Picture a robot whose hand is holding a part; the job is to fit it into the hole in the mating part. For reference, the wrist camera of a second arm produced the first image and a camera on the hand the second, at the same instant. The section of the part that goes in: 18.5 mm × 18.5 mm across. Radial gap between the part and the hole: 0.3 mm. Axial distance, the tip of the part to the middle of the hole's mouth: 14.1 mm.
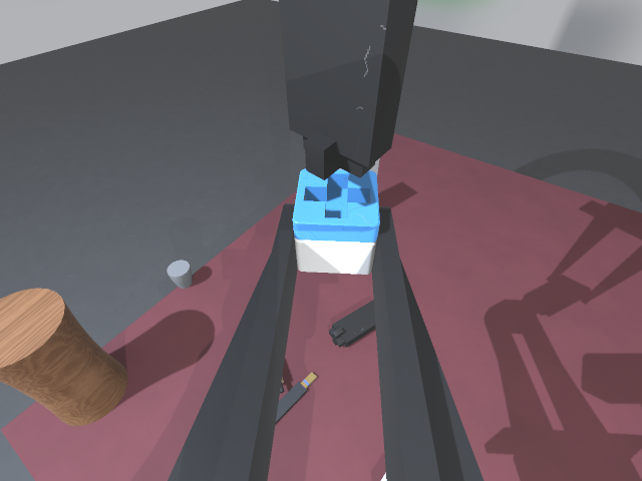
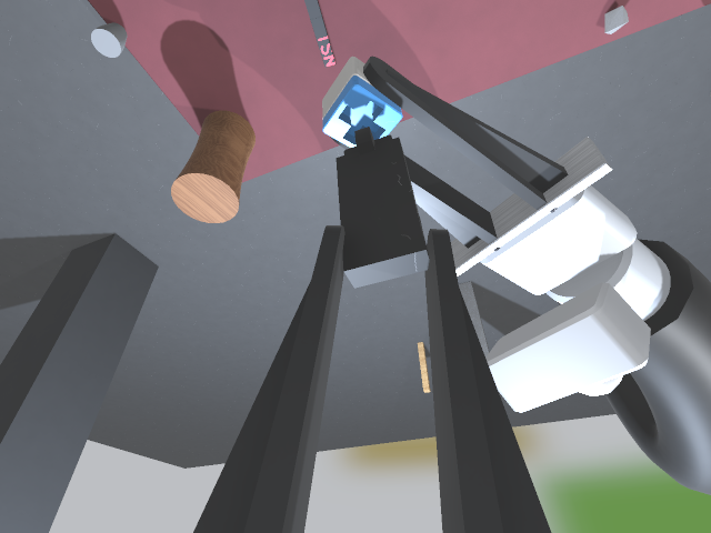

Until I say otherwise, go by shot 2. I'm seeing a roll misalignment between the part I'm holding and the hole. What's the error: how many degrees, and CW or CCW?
36° CW
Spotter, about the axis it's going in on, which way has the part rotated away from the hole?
Clockwise
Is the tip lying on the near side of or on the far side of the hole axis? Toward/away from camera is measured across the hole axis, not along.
Far side
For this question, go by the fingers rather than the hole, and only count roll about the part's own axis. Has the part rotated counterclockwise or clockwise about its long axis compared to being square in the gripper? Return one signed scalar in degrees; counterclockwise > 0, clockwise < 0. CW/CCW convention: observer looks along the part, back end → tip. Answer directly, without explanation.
17
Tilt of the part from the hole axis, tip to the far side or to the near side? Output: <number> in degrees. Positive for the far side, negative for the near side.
0
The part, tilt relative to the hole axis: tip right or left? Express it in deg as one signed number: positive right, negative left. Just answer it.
-1
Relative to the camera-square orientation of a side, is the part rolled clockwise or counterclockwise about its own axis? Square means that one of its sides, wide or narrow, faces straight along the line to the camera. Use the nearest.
Counterclockwise
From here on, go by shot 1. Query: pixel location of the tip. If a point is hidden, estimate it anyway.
(338,158)
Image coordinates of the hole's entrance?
(337,194)
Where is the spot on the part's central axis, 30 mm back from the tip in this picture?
(343,28)
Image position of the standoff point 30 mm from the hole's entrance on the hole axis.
(340,94)
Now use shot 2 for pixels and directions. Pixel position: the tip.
(369,148)
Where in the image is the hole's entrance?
(362,124)
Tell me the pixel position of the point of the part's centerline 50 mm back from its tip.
(385,249)
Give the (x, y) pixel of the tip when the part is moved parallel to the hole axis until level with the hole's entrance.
(366,126)
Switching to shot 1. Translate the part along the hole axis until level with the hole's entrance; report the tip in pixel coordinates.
(336,199)
